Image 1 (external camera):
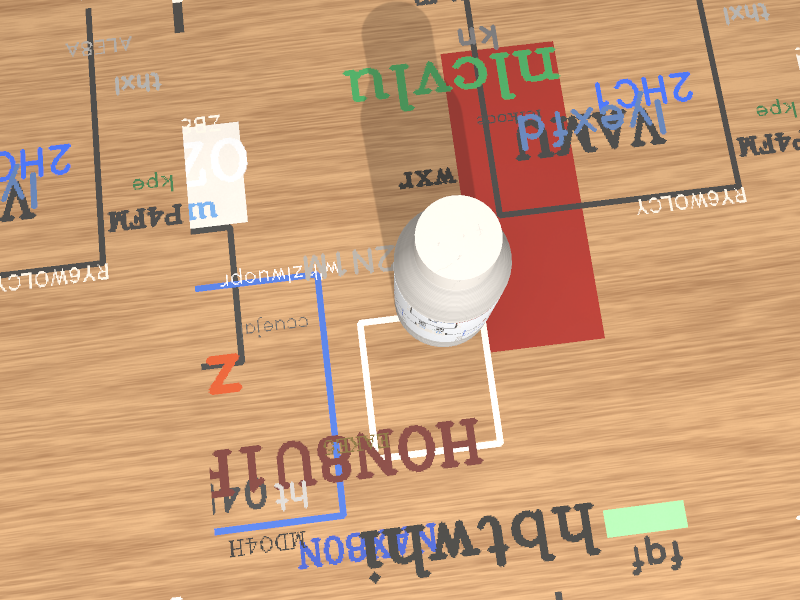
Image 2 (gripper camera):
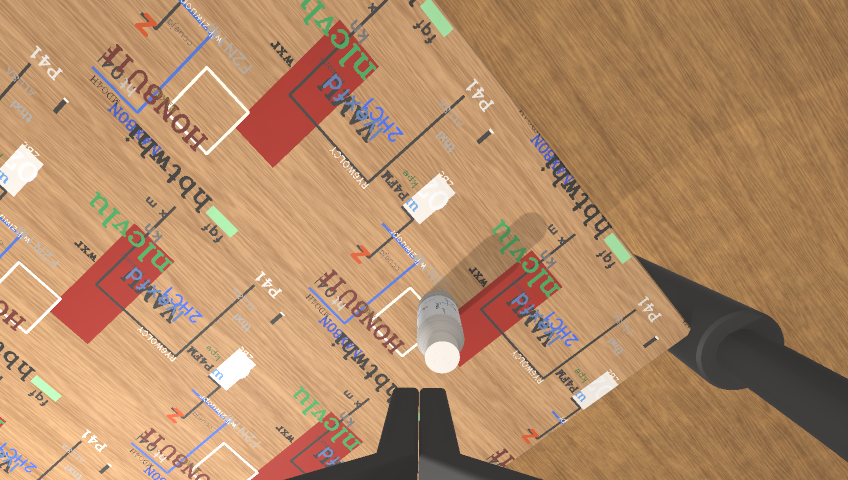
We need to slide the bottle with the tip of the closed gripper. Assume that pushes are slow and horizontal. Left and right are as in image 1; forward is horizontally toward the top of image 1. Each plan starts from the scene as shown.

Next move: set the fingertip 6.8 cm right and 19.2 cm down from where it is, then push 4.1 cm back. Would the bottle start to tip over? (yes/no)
yes

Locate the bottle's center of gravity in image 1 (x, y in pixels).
(448, 276)

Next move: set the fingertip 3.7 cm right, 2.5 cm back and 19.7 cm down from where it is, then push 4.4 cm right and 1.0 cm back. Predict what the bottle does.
It starts to tip over.
